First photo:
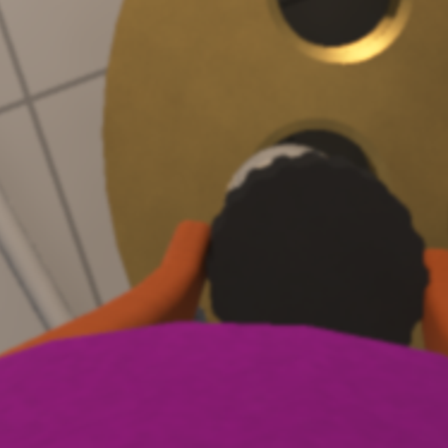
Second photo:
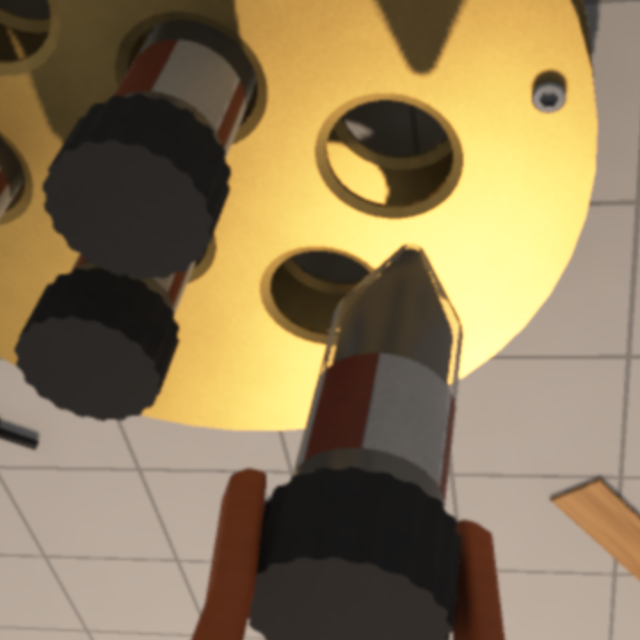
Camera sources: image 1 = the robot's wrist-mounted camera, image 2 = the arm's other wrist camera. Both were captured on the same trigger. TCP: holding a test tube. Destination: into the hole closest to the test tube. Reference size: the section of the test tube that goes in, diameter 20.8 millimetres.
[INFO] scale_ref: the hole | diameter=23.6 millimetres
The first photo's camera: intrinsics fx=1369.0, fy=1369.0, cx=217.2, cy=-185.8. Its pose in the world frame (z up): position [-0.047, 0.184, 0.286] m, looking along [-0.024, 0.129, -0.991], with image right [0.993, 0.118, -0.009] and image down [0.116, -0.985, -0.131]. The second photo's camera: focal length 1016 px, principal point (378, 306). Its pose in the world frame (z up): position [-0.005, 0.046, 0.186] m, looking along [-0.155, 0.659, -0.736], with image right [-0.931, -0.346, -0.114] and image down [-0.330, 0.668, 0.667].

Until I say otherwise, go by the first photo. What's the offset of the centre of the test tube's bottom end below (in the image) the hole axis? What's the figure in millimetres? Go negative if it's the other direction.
-2.6
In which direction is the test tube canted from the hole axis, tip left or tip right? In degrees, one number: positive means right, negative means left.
-1
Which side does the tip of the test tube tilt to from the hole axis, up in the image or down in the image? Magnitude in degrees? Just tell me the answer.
1° down
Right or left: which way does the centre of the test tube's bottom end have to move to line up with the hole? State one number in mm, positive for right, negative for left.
7.1
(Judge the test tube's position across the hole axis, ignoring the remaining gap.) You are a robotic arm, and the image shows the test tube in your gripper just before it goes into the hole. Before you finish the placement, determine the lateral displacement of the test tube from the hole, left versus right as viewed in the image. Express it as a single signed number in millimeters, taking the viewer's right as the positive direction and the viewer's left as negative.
-7.1 mm
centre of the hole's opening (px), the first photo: (317, 195)
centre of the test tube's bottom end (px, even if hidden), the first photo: (282, 198)
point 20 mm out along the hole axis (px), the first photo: (324, 212)
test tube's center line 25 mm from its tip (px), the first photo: (292, 220)
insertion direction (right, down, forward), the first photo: [0.01, 0.13, 0.99]
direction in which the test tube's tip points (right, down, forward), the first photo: [-0.01, 0.15, 0.99]
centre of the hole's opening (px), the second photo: (388, 159)
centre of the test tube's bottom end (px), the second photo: (411, 255)
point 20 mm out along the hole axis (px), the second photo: (376, 225)
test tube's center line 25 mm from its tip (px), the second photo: (392, 359)
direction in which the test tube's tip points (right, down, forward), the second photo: [0.14, -0.67, 0.73]
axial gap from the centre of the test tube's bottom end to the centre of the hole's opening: 22.2 mm
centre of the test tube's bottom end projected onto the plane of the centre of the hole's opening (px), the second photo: (422, 180)
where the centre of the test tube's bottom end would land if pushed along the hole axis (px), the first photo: (278, 181)
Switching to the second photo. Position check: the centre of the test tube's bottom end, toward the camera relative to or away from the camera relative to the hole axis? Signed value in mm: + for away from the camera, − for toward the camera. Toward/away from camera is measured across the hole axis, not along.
3.4
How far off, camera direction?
3.4 mm too far from the camera.
